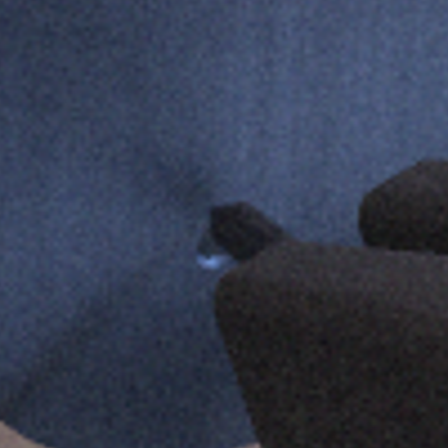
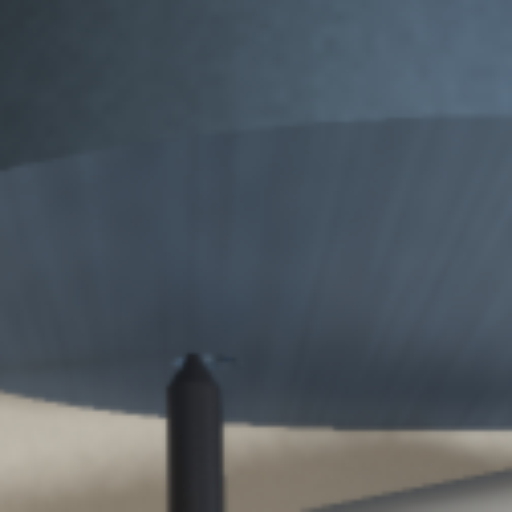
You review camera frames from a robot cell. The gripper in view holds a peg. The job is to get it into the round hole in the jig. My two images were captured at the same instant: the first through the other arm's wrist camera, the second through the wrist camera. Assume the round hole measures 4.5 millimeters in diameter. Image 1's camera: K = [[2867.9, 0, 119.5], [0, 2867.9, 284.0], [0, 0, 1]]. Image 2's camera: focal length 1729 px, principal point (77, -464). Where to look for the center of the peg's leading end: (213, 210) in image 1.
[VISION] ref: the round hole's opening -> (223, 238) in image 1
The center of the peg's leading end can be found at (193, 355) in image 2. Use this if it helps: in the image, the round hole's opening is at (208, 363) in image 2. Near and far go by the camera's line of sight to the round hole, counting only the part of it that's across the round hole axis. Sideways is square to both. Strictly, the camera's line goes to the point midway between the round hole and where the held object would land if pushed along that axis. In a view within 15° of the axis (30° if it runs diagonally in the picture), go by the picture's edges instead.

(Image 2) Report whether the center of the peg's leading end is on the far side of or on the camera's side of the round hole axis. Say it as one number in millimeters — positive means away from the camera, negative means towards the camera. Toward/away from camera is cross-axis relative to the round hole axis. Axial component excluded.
-3.8

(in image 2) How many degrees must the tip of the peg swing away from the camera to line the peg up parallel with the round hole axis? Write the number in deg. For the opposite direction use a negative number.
-6

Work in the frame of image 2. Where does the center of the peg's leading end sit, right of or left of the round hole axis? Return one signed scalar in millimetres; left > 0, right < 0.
1.2

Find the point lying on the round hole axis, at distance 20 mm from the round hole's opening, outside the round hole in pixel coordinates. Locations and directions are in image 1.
(389, 384)

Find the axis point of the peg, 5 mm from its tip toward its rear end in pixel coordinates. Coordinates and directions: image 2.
(194, 426)

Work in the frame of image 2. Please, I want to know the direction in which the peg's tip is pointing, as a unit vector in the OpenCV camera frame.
[0.02, -0.74, 0.67]

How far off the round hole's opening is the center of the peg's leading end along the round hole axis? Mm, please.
0.2 mm

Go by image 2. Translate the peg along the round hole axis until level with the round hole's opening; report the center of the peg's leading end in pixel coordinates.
(193, 352)

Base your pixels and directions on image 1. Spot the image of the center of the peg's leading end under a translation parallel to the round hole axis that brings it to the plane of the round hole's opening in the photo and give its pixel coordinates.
(212, 209)

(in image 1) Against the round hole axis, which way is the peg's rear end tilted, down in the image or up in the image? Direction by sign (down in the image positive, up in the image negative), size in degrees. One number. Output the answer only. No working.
-3
